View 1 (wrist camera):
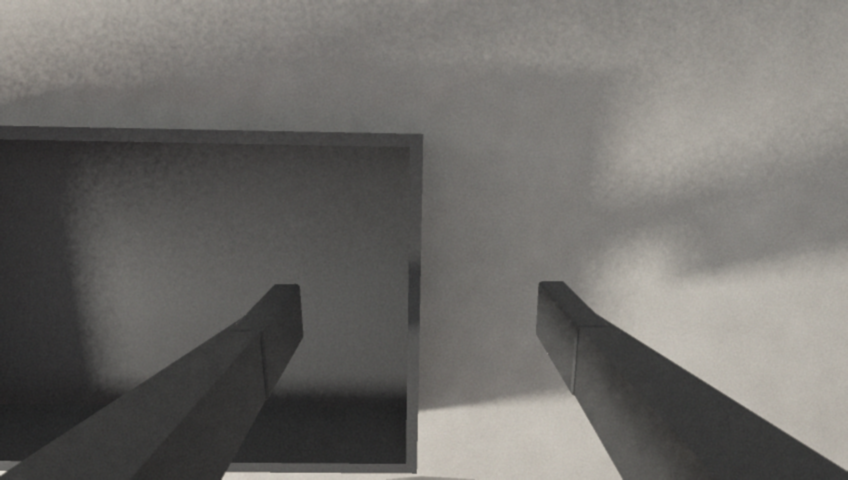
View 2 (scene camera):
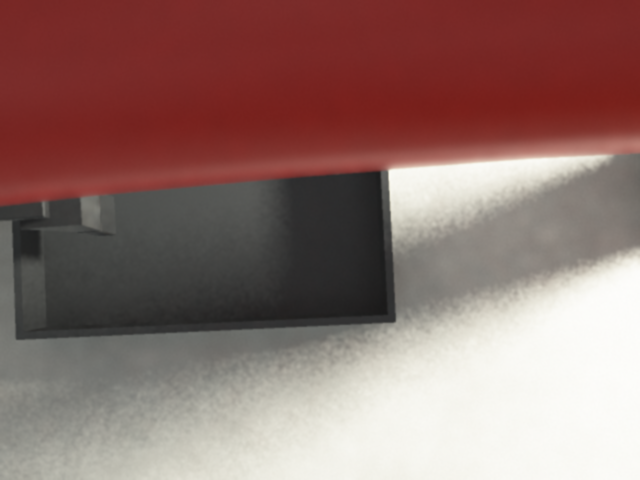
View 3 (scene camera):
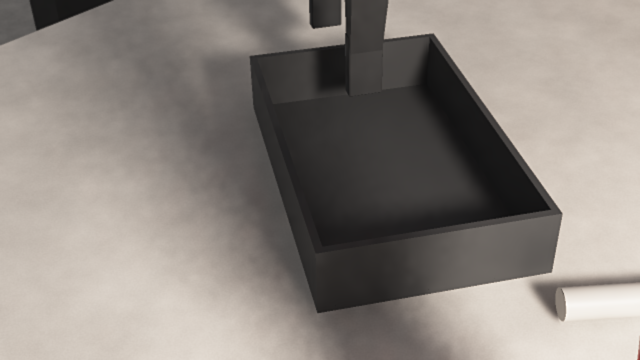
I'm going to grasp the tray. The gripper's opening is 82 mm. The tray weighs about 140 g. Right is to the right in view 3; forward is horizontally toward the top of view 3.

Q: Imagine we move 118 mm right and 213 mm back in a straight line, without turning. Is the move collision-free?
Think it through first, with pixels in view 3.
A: Path of the gripper's tip: [343, 55] to [620, 282]
Height above the table: 30 mm to 30 mm
After 43 mm, a finger hits the tray at [346, 44].
Answer: No
